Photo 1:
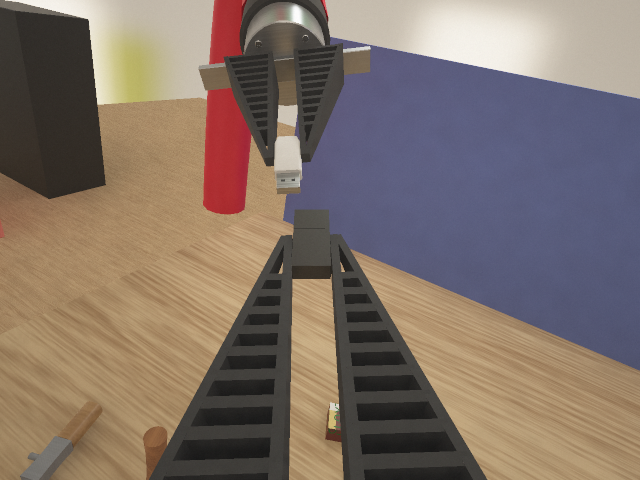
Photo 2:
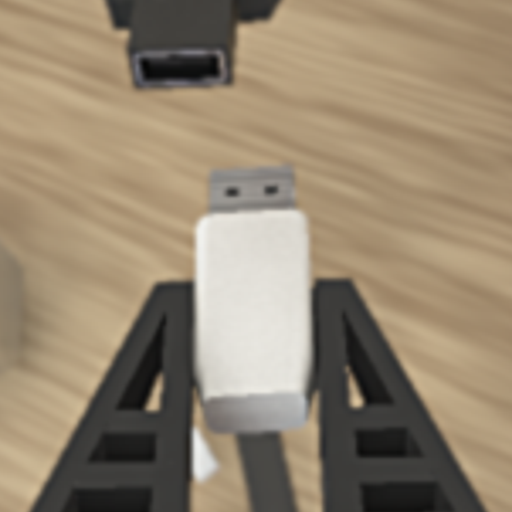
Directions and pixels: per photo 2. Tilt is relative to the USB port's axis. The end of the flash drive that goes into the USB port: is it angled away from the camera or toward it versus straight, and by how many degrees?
Away from the camera, 5°
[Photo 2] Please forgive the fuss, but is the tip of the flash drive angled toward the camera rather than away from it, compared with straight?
No
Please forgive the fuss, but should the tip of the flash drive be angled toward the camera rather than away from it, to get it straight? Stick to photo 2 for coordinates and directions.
Yes
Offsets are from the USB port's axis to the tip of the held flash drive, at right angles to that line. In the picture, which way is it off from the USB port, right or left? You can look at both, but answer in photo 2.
right
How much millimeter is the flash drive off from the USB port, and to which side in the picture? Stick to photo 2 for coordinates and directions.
12.3 mm to the right
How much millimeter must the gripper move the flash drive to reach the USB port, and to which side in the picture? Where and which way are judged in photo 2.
12.3 mm to the left
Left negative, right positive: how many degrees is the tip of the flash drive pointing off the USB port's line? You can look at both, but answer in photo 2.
-2°
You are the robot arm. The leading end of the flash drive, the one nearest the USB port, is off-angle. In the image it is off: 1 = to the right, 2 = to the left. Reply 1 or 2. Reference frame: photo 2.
2
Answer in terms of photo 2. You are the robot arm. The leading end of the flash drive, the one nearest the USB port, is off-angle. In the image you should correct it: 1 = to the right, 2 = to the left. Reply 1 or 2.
1
